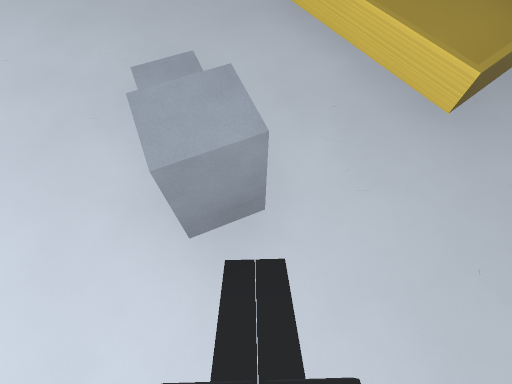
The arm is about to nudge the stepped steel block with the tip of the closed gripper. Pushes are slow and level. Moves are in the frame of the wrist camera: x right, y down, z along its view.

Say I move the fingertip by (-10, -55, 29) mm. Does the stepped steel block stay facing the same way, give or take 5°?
No

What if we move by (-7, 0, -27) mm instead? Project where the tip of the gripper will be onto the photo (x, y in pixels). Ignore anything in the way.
(230, 298)

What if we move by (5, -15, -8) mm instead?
(269, 233)
